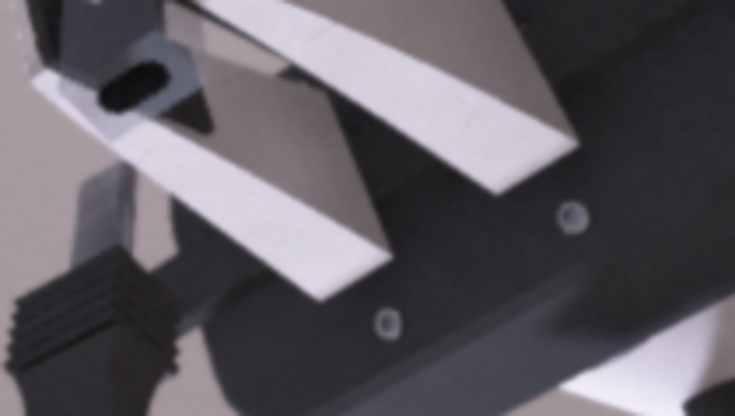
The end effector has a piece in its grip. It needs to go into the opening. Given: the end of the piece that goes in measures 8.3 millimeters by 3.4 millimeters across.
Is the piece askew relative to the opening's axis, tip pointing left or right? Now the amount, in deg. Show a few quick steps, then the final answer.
Tip at (108, 180)
30 mm back along its center line: (88, 387)
If it were straight, that would be at (107, 388)
The difference has a component of 18.7 px left
At about 9.94 px/mm, that's 18.7 / 9.94 = 1.9 mm
Its back end leans asin(1.9 / 30) = 4° that way, so its tip points right
So: 4 degrees right
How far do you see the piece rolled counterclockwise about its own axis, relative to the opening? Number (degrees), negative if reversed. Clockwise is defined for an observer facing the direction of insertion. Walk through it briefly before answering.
Across its tip, its midline runs from (83, 194) to (133, 165)
Matched to the opening, that would run from (83, 194) to (133, 165)
So it's rolled about 0°
So: 0
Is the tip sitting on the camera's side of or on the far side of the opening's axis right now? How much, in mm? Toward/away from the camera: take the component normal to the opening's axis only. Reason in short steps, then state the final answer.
Tip at (108, 180), opening at (133, 87)
Gap along the axis ≈ 4.2 mm
Pushed straight in, it lands at (108, 155)
Its miss has a component of 68.3 px away from the camera
Scale that way ≈ 6.43 px/mm
Offset = 68.3 / 6.43 = 10.6 mm
So: 10.6 mm to the far side
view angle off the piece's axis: 43 degrees
